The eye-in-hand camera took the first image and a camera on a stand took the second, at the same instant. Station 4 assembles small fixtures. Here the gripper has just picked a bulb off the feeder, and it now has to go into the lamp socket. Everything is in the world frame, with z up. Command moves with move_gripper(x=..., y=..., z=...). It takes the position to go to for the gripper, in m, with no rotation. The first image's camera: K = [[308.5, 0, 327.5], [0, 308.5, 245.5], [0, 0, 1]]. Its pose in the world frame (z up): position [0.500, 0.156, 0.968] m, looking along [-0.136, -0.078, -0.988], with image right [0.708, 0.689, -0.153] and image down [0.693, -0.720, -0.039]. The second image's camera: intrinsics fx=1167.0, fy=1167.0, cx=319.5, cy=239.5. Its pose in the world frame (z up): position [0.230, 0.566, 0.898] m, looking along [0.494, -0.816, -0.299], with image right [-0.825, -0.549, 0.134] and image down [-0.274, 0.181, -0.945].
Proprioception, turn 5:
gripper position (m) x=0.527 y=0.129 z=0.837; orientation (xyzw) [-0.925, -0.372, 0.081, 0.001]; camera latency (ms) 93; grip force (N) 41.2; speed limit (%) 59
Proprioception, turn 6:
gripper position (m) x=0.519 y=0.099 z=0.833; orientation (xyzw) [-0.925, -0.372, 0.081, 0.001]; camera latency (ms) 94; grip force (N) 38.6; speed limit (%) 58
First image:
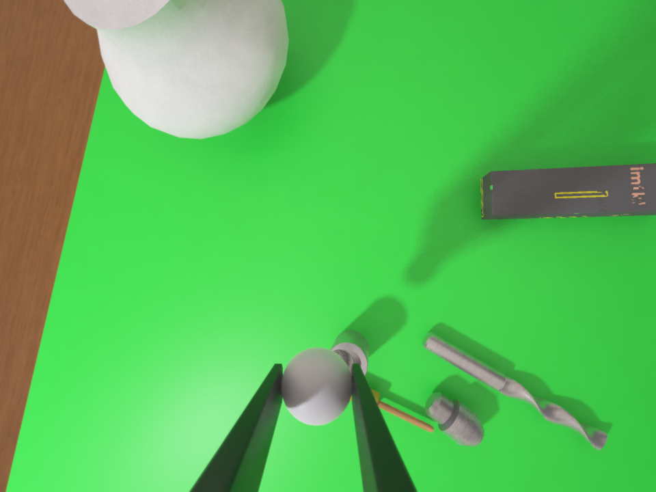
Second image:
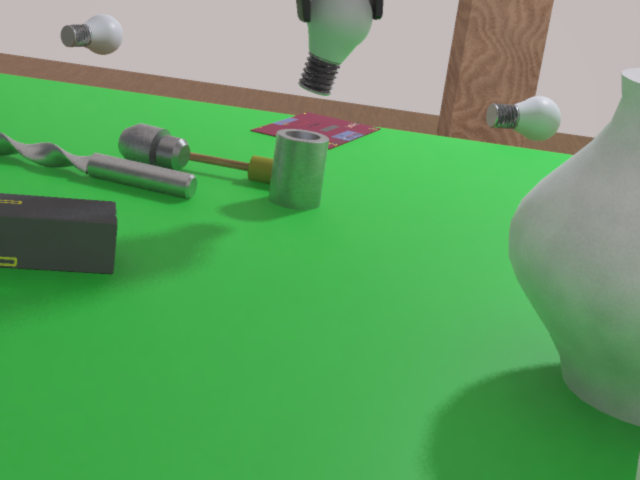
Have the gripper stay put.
move_gripper(x=0.519, y=0.099, z=0.833)
